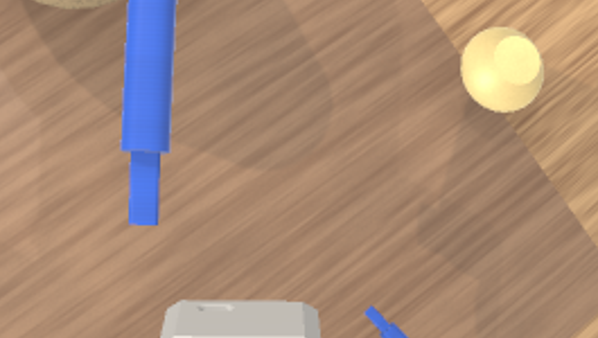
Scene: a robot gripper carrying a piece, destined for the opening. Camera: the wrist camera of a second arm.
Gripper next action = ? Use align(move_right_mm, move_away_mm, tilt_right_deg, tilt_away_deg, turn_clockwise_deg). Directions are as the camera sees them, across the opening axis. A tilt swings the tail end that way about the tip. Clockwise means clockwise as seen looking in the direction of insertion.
align(8.8, -3.3, -2, -18, 0)
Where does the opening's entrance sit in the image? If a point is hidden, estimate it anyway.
(216, 308)
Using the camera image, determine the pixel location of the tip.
(143, 225)
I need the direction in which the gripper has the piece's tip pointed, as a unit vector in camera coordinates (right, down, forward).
[-0.01, 0.99, -0.14]
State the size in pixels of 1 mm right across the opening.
8.0
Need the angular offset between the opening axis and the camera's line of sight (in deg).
67°
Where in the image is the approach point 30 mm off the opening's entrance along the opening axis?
(214, 69)
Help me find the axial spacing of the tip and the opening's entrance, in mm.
9.9 mm
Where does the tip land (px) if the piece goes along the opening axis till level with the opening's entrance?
(145, 299)
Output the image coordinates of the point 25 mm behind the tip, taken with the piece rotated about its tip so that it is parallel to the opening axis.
(140, 23)
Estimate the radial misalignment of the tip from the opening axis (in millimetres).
9.4 mm
